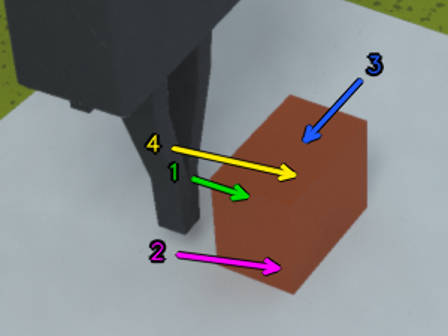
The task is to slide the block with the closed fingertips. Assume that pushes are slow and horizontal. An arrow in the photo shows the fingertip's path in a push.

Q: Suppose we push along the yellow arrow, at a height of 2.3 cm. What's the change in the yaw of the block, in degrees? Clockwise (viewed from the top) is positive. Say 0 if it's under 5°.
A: 13
